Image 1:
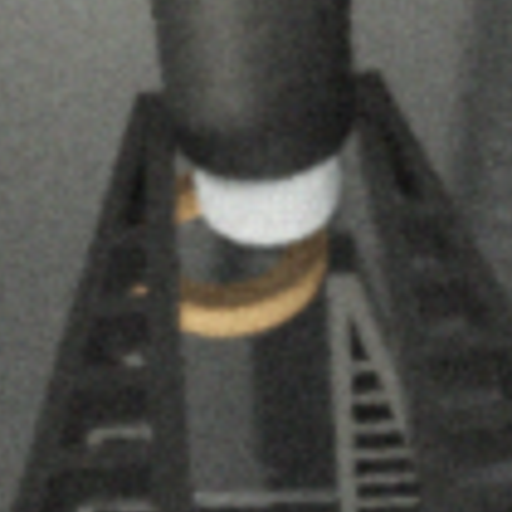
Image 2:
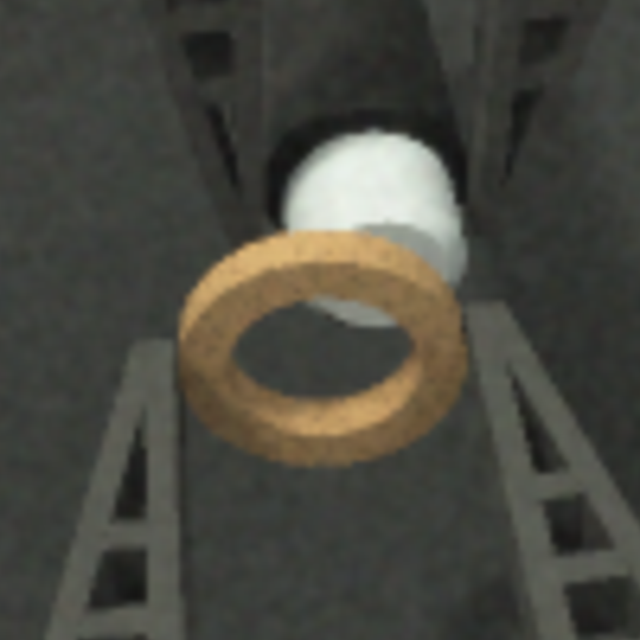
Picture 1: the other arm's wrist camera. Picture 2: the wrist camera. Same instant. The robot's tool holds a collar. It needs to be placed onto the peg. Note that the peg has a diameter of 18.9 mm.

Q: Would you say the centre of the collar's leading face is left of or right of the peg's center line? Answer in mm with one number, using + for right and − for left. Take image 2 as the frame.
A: -7.1
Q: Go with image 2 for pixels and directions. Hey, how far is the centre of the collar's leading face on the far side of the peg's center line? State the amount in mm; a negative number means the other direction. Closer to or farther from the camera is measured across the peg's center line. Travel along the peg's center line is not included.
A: +0.6
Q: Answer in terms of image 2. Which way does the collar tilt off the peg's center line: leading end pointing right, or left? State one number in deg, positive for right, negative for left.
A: +2
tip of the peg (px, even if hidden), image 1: [269, 201]
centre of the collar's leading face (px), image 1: [222, 233]
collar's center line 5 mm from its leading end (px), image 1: [224, 256]
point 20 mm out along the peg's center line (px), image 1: [278, 293]
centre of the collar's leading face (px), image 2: [321, 335]
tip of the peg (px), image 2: [381, 276]
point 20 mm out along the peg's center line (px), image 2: [405, 412]
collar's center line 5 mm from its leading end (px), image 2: [323, 369]
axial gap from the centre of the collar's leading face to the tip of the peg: 7.1 mm
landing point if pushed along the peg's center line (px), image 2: [315, 289]
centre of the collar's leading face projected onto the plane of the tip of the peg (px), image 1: [218, 199]
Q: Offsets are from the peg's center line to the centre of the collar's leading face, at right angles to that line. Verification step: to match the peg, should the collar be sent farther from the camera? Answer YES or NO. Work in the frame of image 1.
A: NO
